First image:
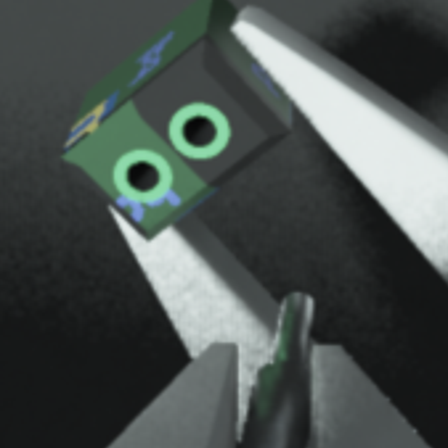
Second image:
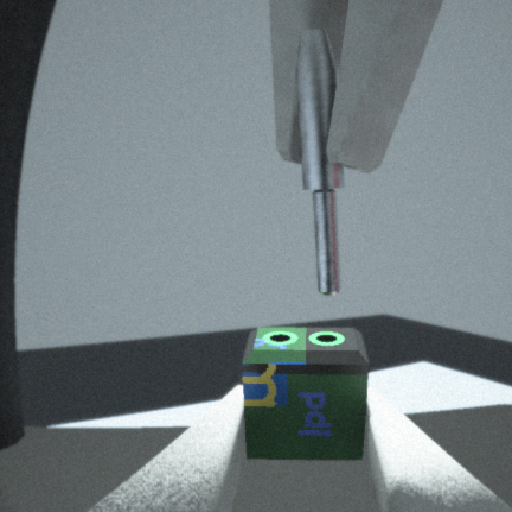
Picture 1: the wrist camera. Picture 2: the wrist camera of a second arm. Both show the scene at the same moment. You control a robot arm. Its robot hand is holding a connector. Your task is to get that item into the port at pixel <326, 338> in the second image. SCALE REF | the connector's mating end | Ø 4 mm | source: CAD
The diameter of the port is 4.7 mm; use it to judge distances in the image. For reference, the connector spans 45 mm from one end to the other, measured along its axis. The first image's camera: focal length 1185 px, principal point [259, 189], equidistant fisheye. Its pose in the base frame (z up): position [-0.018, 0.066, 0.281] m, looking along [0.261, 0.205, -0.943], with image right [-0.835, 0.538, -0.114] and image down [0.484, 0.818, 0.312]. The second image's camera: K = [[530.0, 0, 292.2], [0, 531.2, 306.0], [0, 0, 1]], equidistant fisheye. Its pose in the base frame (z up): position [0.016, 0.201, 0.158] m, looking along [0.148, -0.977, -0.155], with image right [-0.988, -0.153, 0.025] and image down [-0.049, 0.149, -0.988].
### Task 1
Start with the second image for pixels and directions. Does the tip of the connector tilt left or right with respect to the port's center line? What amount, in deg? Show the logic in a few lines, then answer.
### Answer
Tip at [329, 293]
30 mm back along its center line: [319, 117]
If it were straight, that would be at [331, 116]
The difference has a component of 12.5 px left
At about 6.09 px/mm, that's 12.5 / 6.09 = 2.1 mm
Its tail end leans asin(2.1 / 30) = 4° that way, so its tip points right
=> right, 4°

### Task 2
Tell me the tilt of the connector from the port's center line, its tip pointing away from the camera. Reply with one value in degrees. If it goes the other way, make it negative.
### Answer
-4

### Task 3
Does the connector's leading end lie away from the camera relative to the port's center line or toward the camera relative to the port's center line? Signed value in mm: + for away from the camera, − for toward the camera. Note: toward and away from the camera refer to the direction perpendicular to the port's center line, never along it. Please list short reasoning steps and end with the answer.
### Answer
The second image: tip at [329, 293], port at [326, 338]
The first image: tip at [298, 303], port at [199, 131]
Let g be the gap along the axis, d the offset away from the second image's camera, and s the offset to the right in the second image
s ≈ 0.4 mm
In the second image it looks 7.8 mm out along the axis: 0.93 g + 0.38 d = 7.8
In the first image it looks 19.4 mm out along the axis: 0.41 g - 0.61 d - 0.68 s = 19.4
Solving: g = 16.9 mm, d = -20.9 mm
=> -20.9
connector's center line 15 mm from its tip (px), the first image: [286, 370]
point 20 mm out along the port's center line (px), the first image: [188, 200]
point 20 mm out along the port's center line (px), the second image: [328, 249]
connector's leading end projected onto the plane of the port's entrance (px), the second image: [327, 381]
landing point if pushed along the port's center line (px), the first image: [297, 238]

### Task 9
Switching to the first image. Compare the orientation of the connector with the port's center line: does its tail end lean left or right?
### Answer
left

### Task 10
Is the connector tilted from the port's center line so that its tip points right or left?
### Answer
right
